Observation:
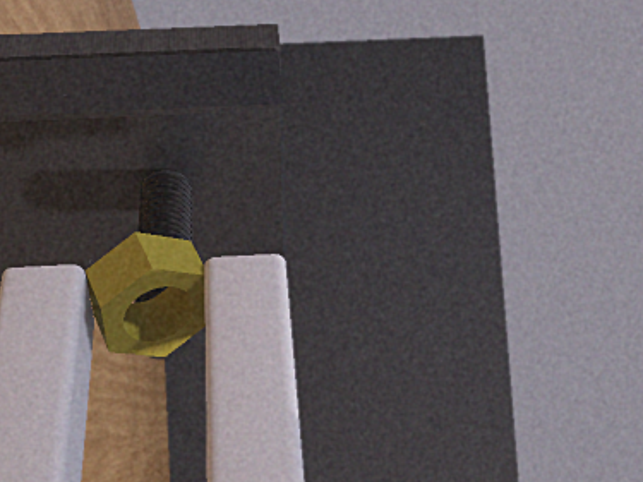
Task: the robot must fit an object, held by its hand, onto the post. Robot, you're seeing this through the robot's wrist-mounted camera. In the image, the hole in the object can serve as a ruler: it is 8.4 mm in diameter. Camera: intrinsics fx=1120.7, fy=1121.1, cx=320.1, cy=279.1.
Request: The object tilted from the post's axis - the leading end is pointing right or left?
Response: Left

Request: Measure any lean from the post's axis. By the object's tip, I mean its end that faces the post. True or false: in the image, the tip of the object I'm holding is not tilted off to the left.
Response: False

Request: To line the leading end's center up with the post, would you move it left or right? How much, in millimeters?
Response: 3.0 mm right

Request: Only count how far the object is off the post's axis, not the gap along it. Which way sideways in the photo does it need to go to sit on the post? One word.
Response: right

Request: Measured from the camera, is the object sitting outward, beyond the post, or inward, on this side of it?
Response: Inward

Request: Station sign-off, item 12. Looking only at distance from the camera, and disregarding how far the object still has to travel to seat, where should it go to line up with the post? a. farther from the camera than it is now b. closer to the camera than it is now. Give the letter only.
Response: a

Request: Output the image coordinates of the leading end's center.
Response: (141, 276)

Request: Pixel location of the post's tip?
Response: (162, 341)

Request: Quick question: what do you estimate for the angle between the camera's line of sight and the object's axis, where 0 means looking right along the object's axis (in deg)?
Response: 45

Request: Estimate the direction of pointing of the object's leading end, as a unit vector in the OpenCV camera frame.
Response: [-0.40, -0.64, 0.65]

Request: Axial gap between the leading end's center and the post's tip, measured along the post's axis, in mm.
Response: 3.1 mm

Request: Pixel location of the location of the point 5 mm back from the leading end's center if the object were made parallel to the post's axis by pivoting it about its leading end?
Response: (139, 306)

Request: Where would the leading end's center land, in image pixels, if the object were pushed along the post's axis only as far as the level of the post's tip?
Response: (142, 258)

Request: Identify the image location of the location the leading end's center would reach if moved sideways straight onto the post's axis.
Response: (162, 358)
